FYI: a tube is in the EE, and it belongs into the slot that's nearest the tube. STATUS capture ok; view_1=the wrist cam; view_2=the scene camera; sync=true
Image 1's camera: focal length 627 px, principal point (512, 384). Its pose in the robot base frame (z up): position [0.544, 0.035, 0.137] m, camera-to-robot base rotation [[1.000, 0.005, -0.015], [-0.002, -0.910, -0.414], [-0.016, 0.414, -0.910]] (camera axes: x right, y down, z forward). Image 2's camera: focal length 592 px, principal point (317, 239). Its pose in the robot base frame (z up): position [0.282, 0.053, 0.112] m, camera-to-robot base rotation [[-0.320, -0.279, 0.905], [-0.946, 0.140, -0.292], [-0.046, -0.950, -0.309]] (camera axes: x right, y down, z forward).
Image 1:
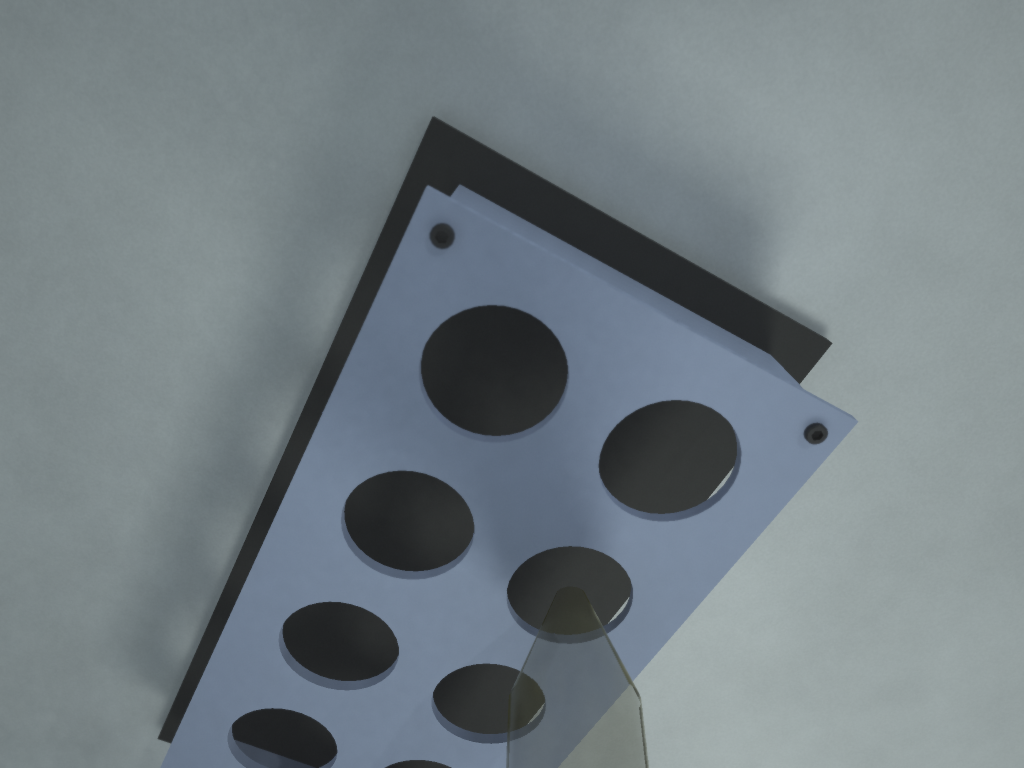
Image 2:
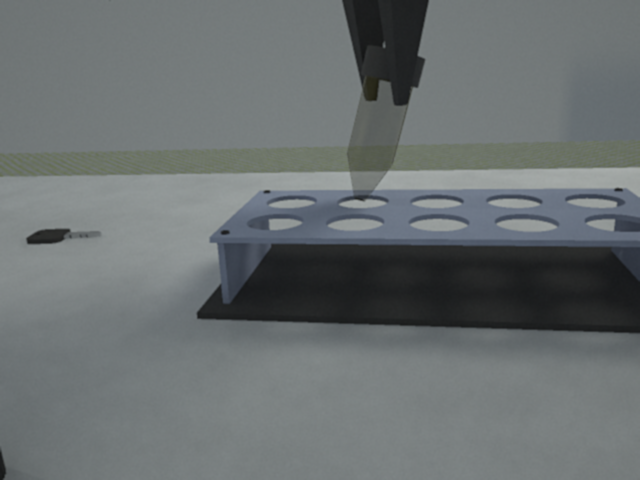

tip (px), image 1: (570, 594)
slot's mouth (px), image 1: (569, 597)
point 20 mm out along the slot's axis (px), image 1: (577, 677)
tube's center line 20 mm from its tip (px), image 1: (574, 693)
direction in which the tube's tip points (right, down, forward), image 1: [0.04, -0.65, 0.76]
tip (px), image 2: (359, 199)
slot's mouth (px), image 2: (362, 201)
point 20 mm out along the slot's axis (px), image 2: (361, 162)
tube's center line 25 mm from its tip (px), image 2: (371, 151)
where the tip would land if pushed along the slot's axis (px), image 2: (359, 201)
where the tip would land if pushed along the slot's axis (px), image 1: (570, 591)
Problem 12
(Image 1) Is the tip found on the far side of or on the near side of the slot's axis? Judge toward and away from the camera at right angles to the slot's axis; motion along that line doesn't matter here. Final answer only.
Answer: near side
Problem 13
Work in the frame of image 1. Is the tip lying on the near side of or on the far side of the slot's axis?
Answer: near side
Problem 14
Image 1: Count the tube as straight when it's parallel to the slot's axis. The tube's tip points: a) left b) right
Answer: b
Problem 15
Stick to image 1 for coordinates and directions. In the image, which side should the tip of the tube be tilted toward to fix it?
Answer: Left
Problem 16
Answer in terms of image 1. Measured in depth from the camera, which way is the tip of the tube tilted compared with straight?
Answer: Toward the camera
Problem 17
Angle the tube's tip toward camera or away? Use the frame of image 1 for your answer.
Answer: away
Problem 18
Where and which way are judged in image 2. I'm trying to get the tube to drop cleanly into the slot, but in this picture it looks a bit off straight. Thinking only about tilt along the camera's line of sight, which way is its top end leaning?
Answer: Away from the camera
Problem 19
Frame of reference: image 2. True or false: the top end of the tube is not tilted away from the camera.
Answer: False
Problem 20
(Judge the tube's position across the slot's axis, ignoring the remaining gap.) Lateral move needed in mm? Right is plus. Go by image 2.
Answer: 1.5 mm
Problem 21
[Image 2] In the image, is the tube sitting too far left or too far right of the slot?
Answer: Left
